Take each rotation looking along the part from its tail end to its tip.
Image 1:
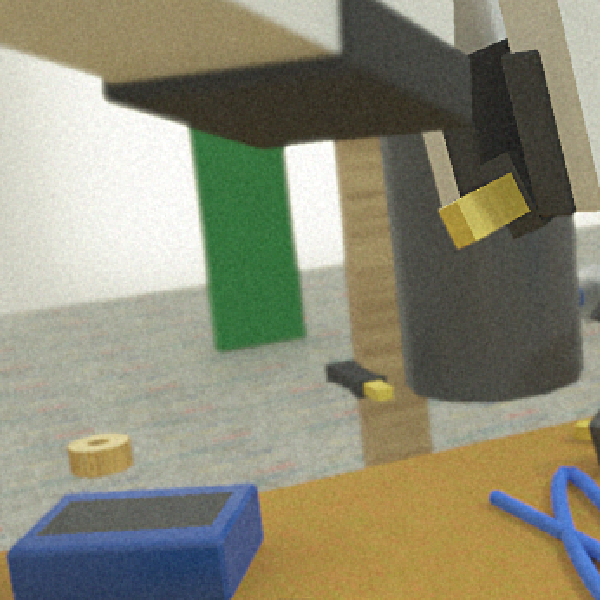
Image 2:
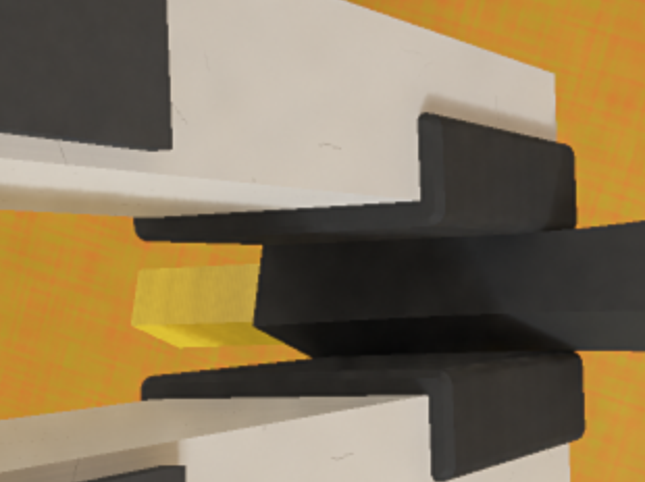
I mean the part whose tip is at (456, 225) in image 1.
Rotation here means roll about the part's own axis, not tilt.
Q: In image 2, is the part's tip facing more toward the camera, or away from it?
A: Away

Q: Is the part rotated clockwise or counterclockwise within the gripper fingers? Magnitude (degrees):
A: 17.6° clockwise
